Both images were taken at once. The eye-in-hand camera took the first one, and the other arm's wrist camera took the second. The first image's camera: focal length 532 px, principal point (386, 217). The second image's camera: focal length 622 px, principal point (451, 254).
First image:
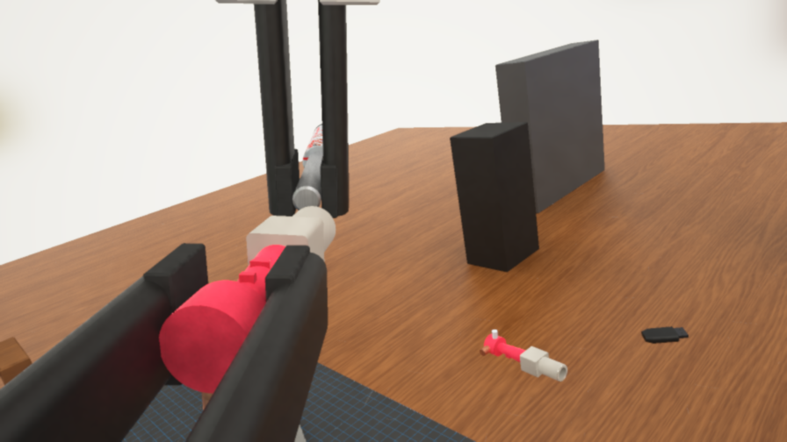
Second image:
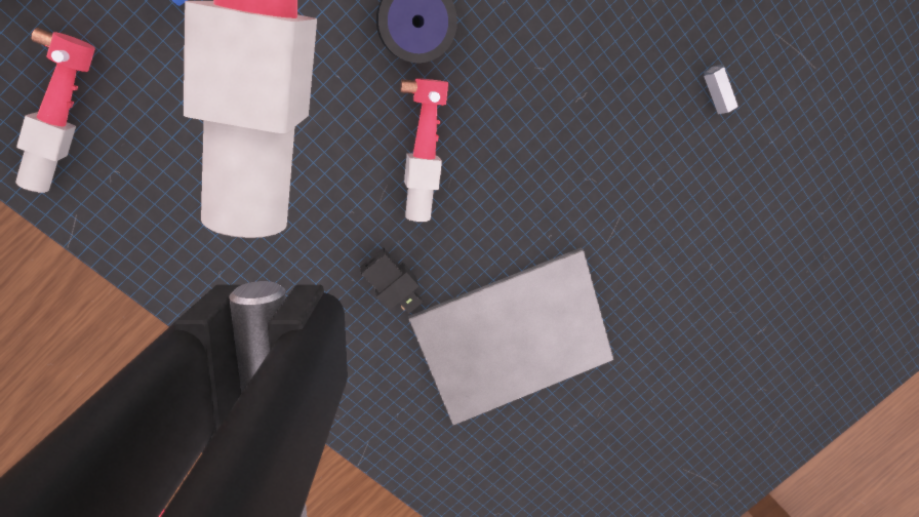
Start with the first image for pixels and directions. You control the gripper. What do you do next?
Swing the held cover's rear end 10° right, pivoting on its leading end. Move the held cover 4.8 mm left and 5.4 mm to the near side. Then push it straight on.
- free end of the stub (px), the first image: (306, 200)
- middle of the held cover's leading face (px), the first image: (313, 227)
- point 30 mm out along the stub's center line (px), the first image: (297, 228)
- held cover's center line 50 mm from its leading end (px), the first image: (263, 284)
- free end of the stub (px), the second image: (257, 289)
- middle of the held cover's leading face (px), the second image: (244, 222)
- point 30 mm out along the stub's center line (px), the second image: (239, 127)
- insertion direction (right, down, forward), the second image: [0.00, 0.94, 0.33]
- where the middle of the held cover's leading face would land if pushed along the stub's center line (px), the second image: (250, 276)
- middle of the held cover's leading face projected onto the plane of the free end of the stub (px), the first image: (316, 217)
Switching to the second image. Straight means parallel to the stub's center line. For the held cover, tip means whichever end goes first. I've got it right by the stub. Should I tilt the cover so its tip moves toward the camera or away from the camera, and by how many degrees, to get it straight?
Tip toward the camera, 6°
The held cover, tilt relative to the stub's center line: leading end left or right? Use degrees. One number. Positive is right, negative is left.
-9
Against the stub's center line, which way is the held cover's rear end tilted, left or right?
right
